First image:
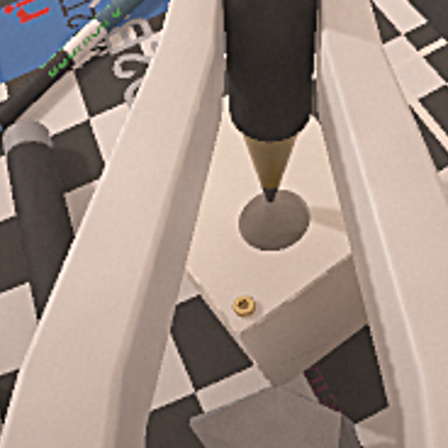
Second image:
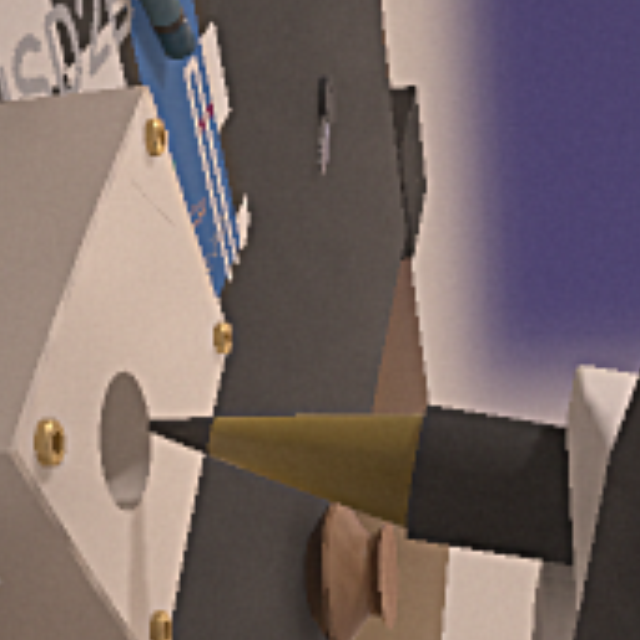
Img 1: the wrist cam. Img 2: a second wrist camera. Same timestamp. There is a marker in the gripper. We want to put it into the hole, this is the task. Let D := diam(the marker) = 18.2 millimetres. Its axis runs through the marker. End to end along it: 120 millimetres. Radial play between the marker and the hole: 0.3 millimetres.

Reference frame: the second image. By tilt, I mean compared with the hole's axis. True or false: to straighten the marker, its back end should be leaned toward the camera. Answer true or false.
true
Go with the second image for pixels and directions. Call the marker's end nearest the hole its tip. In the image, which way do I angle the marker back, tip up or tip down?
Tip down
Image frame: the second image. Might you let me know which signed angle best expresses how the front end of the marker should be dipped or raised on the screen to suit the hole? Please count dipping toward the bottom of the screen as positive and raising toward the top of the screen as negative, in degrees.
+11.2°
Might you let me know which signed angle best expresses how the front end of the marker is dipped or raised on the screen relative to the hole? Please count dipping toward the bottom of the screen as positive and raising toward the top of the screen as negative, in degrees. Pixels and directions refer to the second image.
-11.2°
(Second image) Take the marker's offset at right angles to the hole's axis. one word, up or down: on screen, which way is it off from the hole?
up
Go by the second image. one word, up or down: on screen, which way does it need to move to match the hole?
down
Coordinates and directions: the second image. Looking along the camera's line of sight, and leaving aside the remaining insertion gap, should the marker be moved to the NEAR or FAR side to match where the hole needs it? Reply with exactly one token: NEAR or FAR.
NEAR
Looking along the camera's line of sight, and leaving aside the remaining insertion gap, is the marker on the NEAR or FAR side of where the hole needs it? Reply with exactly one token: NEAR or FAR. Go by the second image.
FAR
